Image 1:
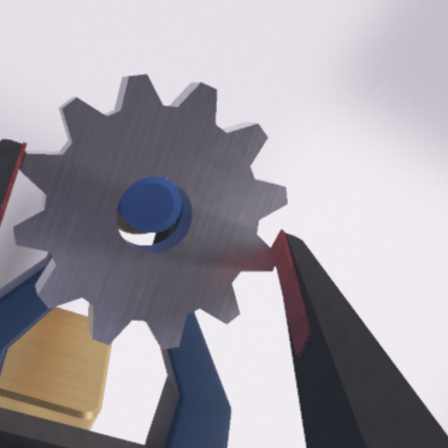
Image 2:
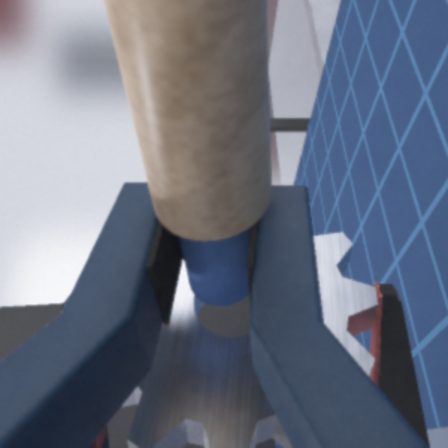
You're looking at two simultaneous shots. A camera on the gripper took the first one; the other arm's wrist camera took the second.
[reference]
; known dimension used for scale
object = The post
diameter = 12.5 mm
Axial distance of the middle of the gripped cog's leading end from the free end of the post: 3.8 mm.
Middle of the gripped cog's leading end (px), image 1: (146,209)
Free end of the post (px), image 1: (153,203)
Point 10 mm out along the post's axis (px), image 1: (161,207)
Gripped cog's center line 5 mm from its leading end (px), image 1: (151,212)
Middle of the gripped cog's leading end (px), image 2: (234,298)
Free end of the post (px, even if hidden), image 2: (224,279)
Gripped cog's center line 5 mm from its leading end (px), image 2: (234,313)
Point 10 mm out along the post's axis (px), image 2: (228,309)
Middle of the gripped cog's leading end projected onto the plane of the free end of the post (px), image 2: (233,286)
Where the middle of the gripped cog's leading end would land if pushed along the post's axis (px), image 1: (144,207)
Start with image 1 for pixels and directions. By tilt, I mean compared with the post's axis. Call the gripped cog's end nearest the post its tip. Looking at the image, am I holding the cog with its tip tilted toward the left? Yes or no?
Yes
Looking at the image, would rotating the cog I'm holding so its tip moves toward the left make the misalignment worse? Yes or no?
Yes
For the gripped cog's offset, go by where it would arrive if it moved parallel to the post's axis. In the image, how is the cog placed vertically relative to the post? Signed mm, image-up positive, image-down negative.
-0.8 mm
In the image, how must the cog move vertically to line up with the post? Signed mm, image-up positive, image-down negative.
+0.8 mm
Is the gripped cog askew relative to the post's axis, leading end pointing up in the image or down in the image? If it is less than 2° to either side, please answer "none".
Up
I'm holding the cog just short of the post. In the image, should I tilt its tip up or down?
Down
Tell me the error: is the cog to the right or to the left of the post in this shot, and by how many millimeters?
To the left, 1.9 millimeters
